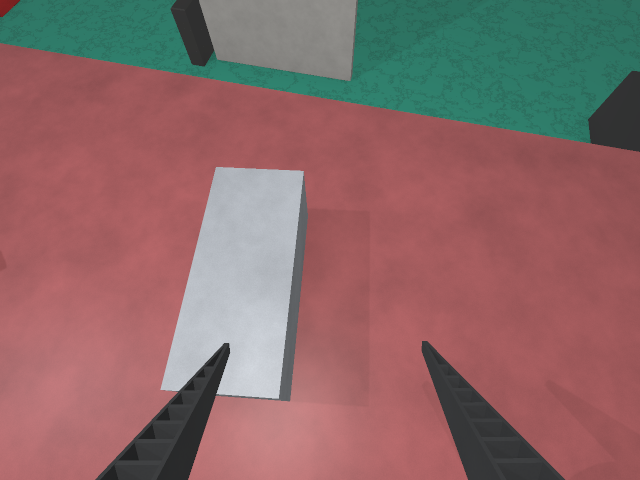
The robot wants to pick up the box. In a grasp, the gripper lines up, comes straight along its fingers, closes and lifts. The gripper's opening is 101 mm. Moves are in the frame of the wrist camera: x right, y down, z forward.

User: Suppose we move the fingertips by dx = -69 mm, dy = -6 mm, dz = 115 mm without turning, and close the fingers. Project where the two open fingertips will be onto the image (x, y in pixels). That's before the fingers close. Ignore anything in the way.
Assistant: [184, 298] and [301, 297]

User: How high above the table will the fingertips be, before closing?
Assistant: 65 mm

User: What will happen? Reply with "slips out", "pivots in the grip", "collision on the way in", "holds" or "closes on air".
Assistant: holds

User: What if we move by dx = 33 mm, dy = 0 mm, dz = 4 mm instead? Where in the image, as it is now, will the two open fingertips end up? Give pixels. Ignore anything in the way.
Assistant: [293, 345] and [481, 343]

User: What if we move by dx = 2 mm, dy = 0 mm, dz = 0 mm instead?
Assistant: [233, 347] and [425, 345]
